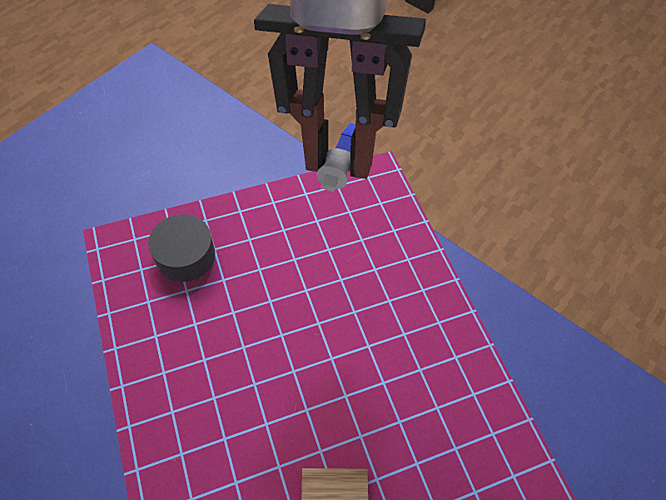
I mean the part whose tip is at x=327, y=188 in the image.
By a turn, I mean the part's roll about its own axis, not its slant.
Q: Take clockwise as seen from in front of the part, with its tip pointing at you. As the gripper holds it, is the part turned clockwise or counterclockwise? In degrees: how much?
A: 7° clockwise
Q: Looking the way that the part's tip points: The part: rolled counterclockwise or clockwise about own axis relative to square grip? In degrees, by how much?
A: 7° counterclockwise
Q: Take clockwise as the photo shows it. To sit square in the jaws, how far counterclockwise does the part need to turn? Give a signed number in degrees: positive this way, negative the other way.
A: 7
